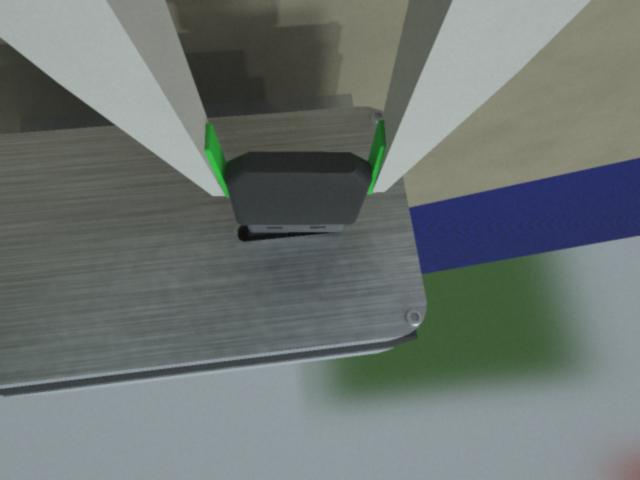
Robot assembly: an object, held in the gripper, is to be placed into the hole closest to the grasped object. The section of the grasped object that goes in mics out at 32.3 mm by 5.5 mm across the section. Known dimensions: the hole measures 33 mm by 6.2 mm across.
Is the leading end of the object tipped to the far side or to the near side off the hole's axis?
Near side
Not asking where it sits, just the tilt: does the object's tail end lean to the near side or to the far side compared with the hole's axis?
Far side
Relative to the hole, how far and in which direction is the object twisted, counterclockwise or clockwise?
It's twisted 5° clockwise.
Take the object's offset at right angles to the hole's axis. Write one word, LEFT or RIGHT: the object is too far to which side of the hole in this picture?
RIGHT
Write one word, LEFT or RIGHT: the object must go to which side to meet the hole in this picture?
LEFT
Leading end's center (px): [295, 224]
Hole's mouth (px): [285, 229]
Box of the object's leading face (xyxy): [248, 217, 343, 232]
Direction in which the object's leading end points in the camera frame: [-0.06, 0.32, 0.94]
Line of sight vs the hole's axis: 18°
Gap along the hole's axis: 2.2 mm
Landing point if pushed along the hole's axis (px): [295, 226]
